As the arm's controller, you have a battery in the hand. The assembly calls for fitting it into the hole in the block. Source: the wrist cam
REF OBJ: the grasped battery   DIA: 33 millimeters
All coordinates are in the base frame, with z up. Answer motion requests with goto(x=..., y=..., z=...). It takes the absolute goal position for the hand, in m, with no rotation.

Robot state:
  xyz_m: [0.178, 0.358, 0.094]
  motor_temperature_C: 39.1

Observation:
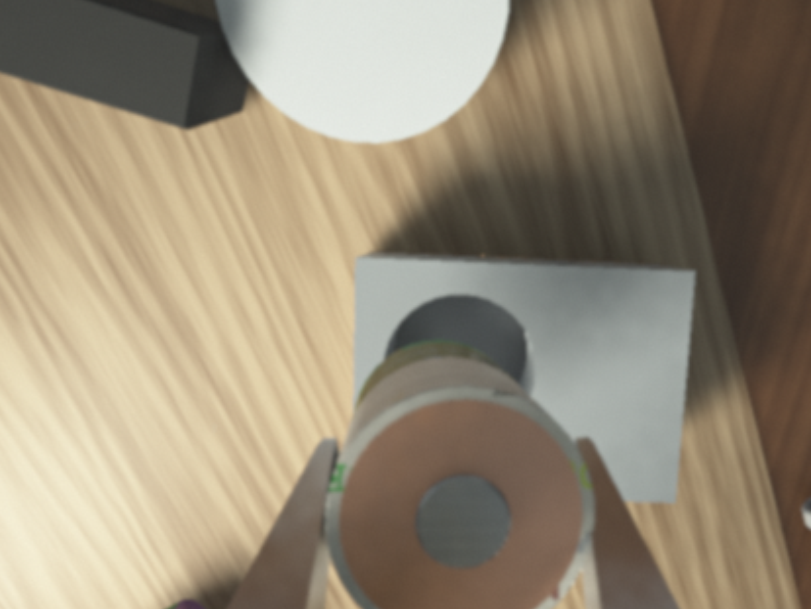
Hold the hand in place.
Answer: goto(x=0.178, y=0.358, z=0.094)
